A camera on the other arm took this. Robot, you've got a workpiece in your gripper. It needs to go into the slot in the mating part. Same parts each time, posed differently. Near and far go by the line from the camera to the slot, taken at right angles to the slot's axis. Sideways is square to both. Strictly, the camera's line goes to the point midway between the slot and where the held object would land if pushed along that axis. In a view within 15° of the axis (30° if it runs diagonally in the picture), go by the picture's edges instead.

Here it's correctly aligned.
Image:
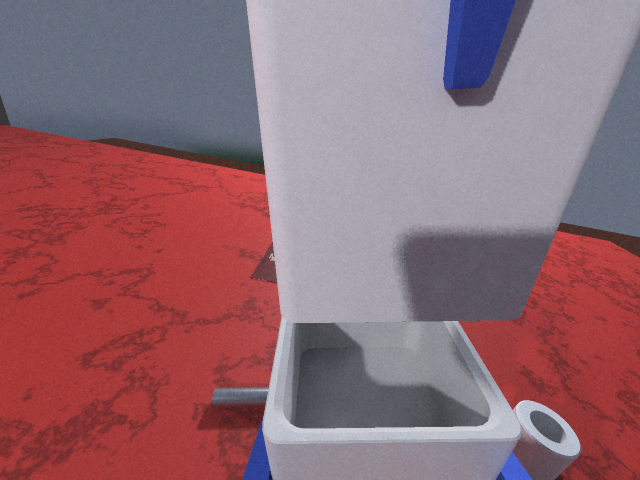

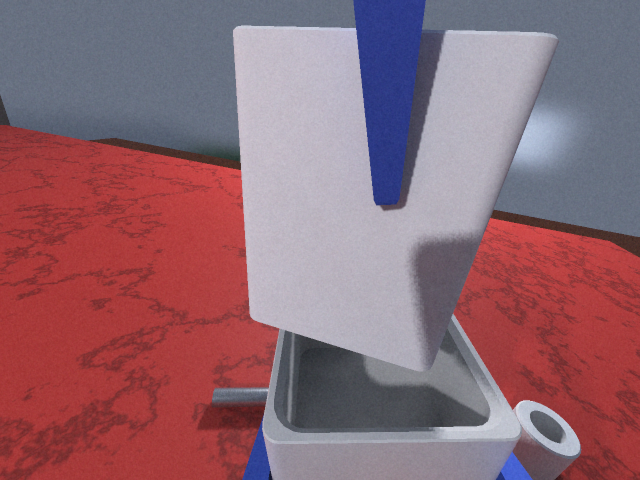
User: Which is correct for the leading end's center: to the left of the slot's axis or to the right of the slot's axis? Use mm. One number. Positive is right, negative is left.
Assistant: -7.5

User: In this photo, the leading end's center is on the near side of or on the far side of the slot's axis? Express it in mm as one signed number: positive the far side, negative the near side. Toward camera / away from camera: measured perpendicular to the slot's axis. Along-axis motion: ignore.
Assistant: 6.2

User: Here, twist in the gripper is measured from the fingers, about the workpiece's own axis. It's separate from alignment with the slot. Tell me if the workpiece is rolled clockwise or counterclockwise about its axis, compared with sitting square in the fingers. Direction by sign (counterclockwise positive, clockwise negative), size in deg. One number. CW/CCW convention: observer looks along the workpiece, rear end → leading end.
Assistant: -10.4

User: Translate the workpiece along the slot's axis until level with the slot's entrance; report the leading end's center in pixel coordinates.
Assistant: (350, 319)

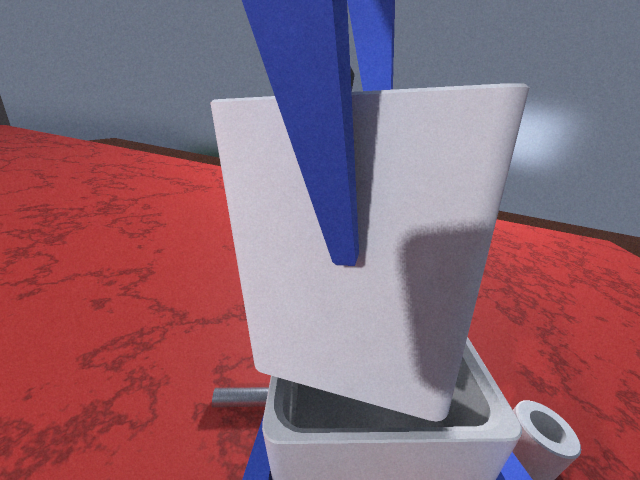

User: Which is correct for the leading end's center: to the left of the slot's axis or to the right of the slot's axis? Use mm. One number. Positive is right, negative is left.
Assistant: -4.4

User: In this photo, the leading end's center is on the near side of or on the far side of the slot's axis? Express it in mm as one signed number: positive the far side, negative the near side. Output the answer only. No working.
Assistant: -1.1

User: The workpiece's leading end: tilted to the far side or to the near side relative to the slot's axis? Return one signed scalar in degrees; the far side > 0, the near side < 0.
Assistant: -3.5

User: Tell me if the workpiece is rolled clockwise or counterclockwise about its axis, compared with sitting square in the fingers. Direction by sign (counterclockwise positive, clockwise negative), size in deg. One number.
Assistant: -0.1

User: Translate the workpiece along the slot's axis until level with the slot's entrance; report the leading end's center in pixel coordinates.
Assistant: (358, 336)

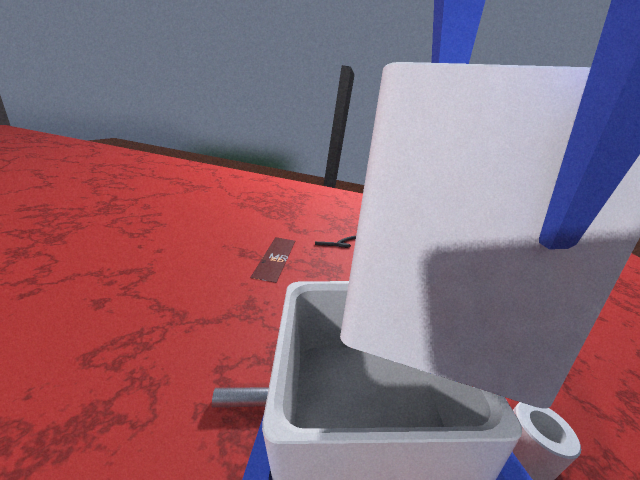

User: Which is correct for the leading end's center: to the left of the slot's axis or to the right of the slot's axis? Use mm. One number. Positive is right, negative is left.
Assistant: 16.6

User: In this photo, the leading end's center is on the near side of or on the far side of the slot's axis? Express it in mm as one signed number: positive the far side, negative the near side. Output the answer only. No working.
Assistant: 7.3

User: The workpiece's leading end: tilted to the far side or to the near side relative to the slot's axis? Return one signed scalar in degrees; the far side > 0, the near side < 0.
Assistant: -10.0

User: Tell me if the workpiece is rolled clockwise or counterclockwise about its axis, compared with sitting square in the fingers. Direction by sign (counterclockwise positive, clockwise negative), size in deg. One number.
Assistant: -19.9

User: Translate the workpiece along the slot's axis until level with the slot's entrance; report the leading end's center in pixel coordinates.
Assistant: (428, 333)

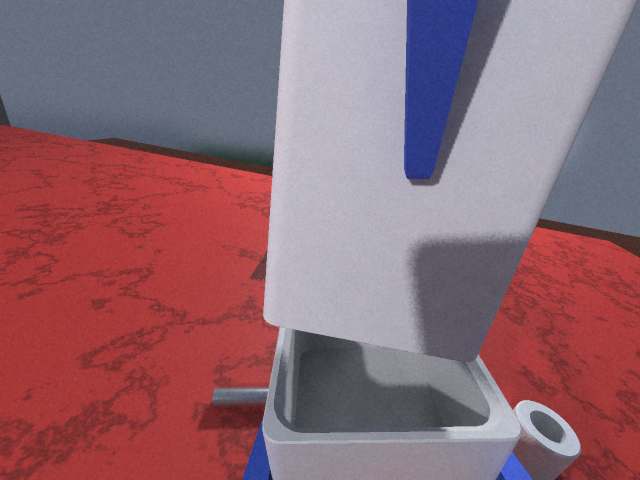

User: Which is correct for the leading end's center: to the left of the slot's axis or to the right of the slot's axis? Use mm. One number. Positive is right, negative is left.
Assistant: -3.6

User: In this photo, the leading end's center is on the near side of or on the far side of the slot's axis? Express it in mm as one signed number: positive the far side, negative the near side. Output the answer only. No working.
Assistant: 1.5

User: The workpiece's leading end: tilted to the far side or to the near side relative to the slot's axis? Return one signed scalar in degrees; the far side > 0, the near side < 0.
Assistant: -7.2

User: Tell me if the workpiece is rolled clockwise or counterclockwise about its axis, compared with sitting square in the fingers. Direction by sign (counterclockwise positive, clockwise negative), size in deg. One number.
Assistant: 2.2

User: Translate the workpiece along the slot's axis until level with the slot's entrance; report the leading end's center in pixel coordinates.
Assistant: (361, 330)

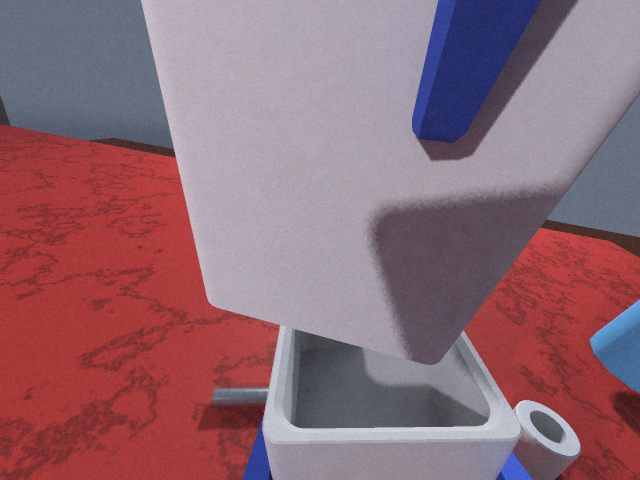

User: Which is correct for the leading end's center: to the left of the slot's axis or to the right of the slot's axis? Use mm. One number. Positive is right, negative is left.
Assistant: -10.8

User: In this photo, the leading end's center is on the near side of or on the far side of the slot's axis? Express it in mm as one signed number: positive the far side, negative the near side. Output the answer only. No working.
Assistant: -3.9

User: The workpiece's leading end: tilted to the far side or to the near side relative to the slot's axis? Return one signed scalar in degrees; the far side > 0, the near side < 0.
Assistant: 9.6

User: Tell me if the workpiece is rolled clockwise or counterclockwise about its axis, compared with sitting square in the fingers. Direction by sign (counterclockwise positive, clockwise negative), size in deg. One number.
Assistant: -12.7

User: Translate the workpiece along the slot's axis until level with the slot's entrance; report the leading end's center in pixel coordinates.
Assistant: (337, 342)

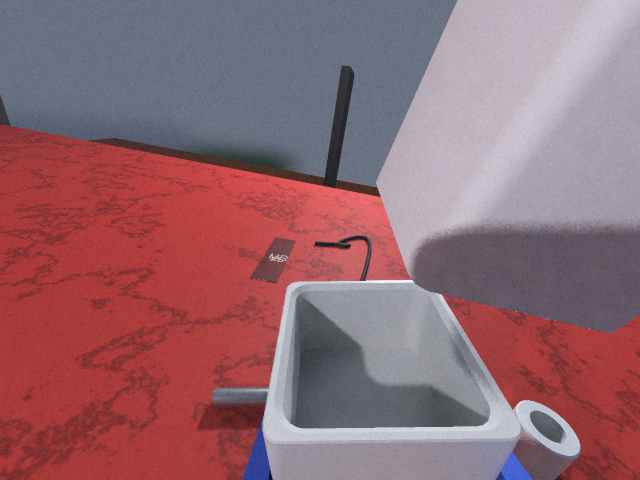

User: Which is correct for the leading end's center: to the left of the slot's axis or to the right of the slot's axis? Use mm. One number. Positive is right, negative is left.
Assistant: 21.6

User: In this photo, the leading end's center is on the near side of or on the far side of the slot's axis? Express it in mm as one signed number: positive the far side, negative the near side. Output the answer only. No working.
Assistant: 10.2

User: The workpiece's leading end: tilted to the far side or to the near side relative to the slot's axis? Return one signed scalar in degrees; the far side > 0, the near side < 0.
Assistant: 1.0

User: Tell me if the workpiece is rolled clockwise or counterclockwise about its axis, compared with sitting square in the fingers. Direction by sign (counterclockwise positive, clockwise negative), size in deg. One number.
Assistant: 16.8

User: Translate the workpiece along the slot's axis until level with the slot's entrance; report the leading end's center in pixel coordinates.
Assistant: (446, 332)

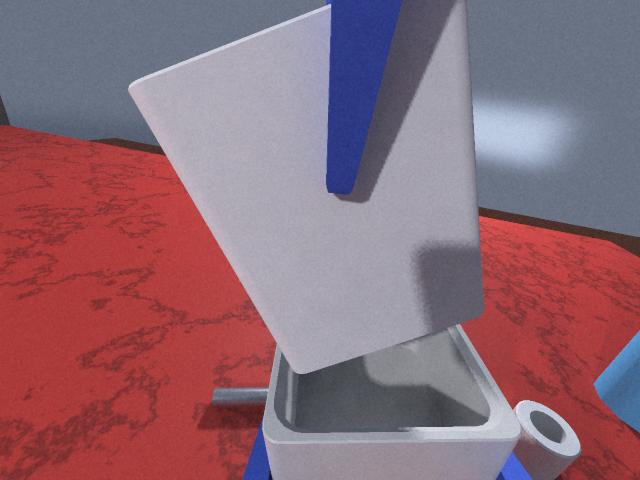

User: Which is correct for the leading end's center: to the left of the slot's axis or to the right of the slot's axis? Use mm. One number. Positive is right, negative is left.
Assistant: -3.8

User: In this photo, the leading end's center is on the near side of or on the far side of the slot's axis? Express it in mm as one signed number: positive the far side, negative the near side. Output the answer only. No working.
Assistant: 4.5

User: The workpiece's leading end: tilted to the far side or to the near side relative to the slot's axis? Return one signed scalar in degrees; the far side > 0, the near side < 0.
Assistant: 5.0

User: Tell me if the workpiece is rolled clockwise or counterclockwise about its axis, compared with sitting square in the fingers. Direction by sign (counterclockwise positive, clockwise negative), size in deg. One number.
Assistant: 5.9

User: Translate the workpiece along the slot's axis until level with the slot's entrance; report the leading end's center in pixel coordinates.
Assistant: (361, 324)
